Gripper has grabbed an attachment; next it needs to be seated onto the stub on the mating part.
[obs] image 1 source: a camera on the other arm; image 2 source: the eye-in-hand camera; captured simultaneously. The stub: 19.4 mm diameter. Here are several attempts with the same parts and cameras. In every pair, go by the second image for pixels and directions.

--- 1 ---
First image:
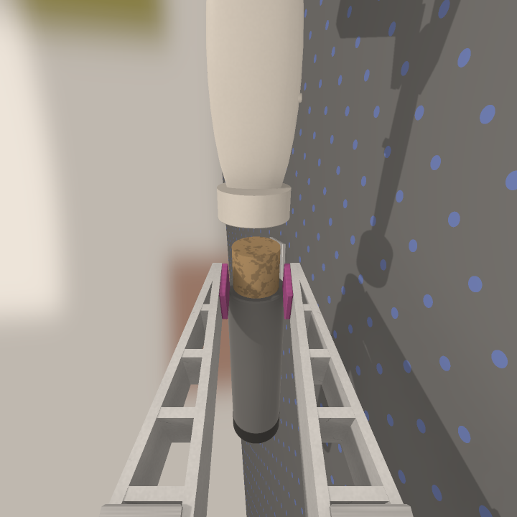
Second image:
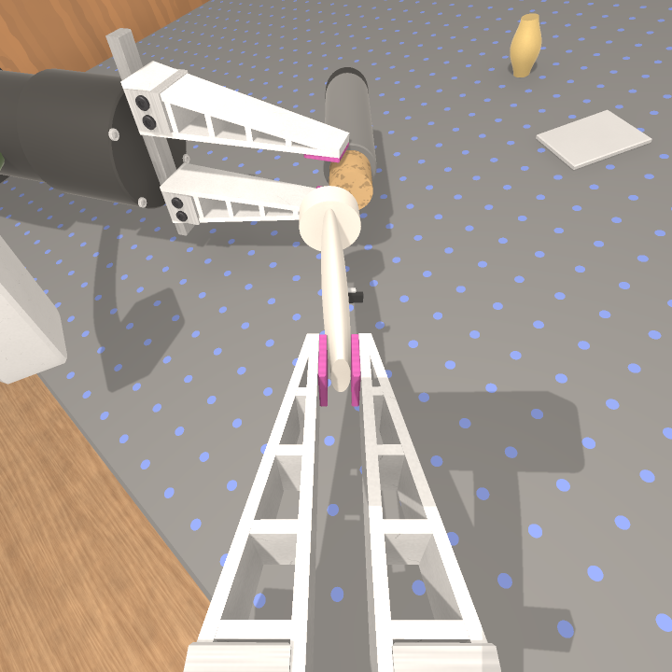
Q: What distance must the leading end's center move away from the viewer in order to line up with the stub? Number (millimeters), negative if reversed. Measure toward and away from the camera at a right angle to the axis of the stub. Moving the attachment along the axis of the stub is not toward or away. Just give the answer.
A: 1
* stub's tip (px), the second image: (351, 192)

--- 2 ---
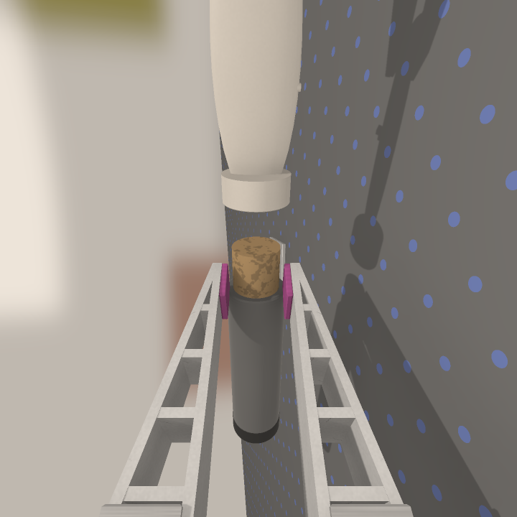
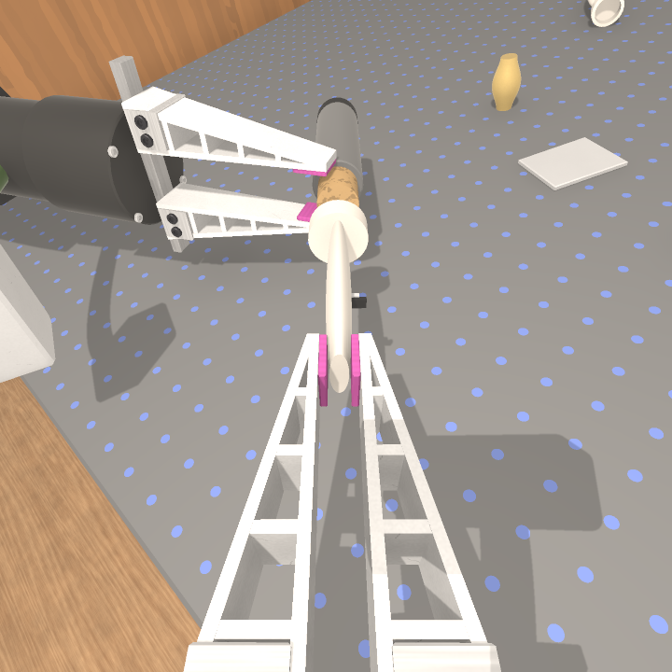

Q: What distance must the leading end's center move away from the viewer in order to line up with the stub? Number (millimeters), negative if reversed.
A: 0
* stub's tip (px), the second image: (337, 204)

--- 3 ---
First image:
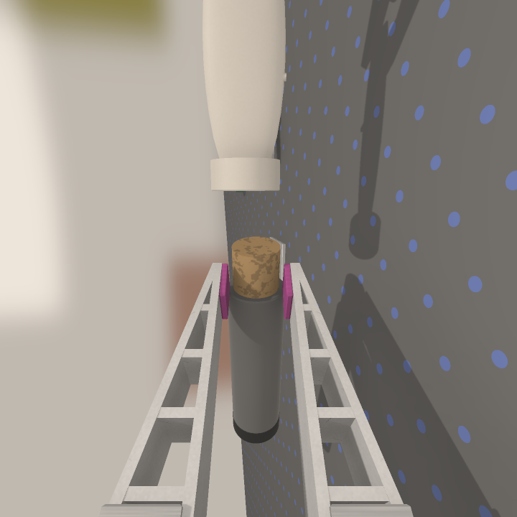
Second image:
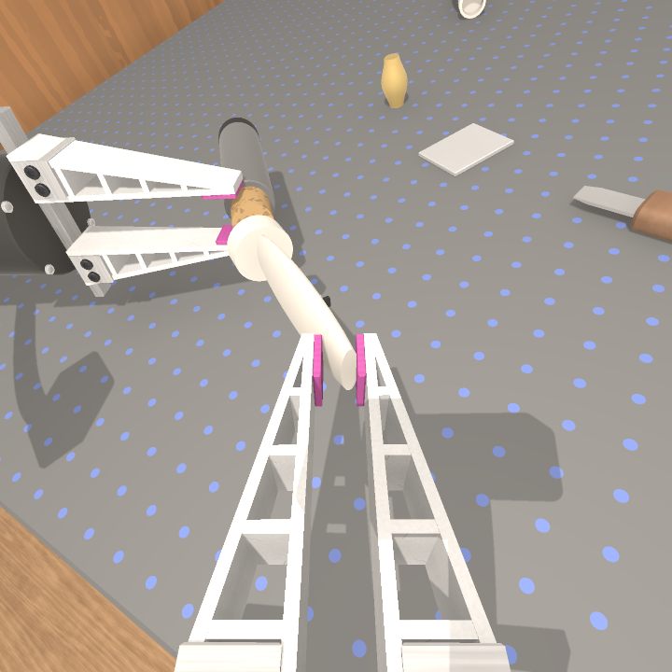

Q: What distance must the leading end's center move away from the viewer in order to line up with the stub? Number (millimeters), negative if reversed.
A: 4
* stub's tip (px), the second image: (253, 223)

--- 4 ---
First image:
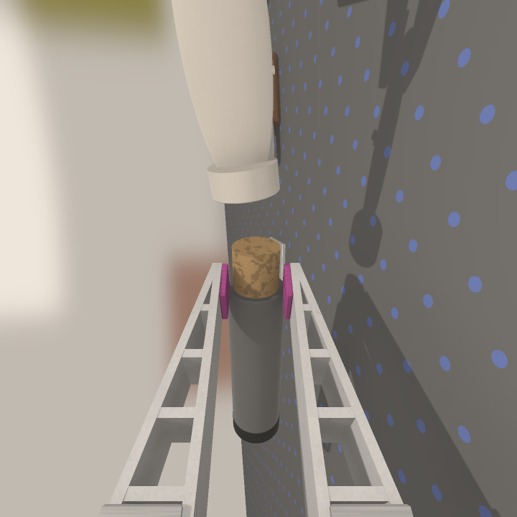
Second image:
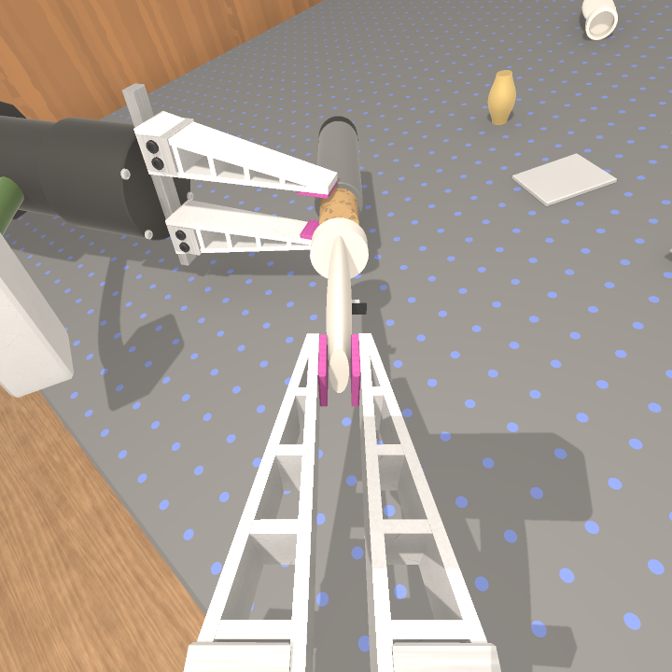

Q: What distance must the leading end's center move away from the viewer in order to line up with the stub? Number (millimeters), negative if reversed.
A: 4
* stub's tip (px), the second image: (339, 225)

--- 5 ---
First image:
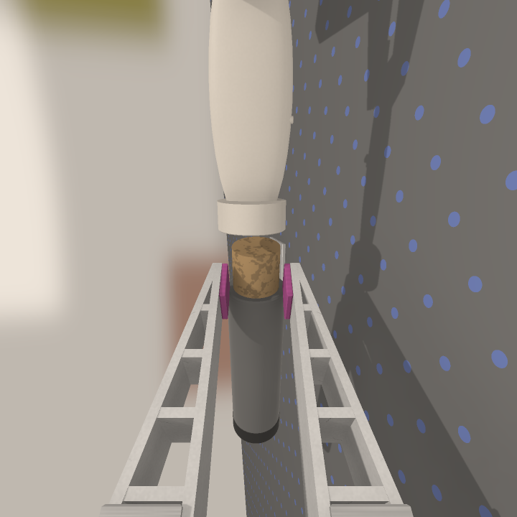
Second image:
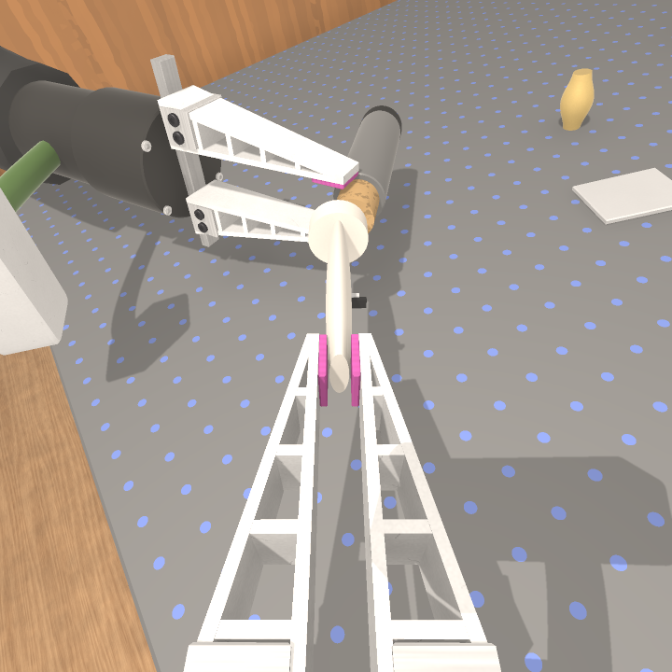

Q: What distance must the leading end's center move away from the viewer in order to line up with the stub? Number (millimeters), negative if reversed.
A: 0
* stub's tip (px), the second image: (352, 219)
